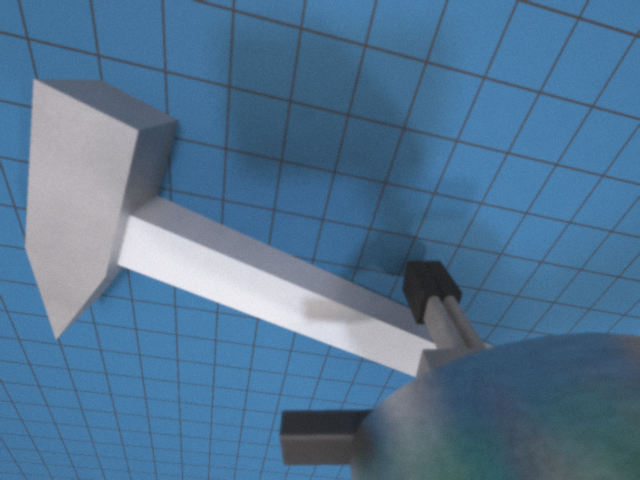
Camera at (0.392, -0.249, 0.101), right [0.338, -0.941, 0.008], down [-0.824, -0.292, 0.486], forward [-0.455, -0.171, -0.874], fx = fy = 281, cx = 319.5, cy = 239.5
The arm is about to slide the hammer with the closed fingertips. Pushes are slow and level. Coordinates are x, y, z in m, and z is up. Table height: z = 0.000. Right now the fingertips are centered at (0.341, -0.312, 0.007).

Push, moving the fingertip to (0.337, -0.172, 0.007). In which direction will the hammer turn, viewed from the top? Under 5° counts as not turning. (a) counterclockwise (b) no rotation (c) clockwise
a
